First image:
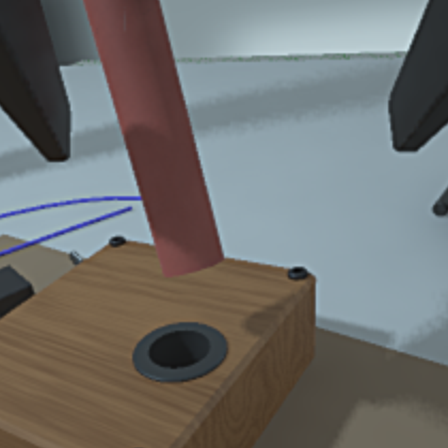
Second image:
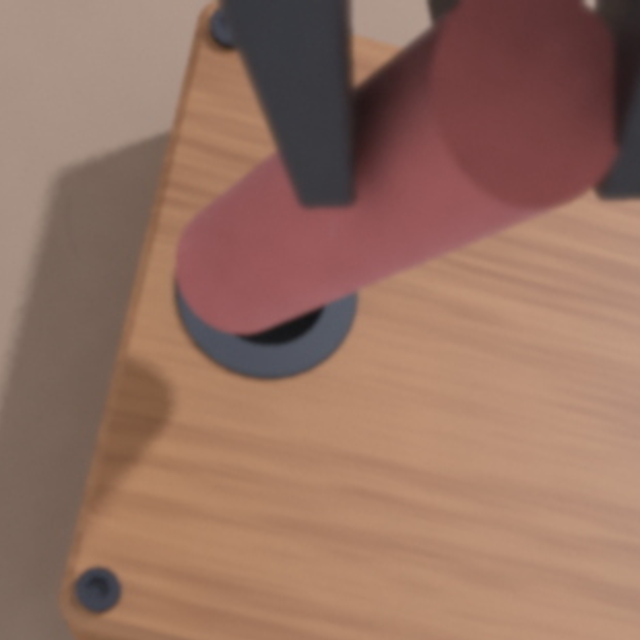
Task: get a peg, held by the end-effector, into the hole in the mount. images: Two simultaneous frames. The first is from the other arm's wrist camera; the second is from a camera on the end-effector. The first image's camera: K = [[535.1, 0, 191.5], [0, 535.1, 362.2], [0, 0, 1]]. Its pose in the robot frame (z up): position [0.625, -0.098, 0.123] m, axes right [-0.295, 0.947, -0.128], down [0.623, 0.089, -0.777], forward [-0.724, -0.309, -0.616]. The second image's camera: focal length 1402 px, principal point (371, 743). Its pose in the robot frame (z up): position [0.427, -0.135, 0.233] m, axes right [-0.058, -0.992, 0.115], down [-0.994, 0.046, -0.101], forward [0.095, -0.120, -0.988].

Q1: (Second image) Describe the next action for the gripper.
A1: Tilt the peg's upper end 15.3° left and 13.9° to the far side, pivoting on its tip. Move the peg 4 mm right and 7 mm to the far side. Then slide it straight in.
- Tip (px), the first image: (194, 266)
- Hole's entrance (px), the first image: (179, 348)
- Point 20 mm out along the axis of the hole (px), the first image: (168, 286)
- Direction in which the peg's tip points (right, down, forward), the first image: [0.27, 0.91, 0.31]
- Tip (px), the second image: (237, 267)
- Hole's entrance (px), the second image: (267, 288)
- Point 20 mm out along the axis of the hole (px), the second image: (274, 224)
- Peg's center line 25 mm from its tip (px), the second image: (296, 233)
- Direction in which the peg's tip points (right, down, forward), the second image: [-0.36, -0.15, 0.92]
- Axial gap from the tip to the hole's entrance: 22 mm
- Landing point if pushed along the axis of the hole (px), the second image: (234, 333)
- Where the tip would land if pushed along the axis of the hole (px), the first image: (203, 335)

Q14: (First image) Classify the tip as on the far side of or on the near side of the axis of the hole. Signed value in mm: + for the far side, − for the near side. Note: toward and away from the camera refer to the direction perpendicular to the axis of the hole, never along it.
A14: 4

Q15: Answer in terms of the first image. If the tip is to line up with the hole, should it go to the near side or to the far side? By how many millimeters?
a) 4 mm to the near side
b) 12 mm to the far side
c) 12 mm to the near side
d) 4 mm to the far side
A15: a
